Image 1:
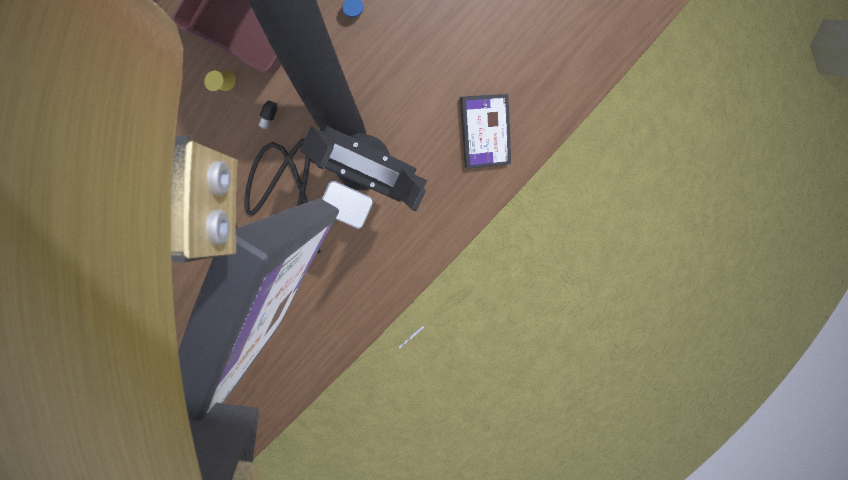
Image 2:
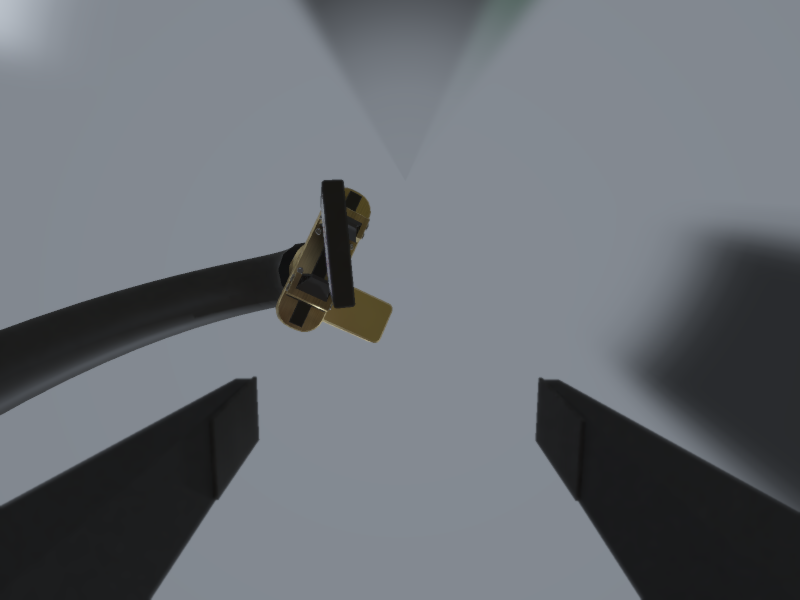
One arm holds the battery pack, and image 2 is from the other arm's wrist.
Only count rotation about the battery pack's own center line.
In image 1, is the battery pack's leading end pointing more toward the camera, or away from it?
Away
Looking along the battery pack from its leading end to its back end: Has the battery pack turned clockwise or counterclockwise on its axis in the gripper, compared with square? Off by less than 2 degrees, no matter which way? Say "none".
Counterclockwise
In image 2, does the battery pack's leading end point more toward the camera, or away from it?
Toward
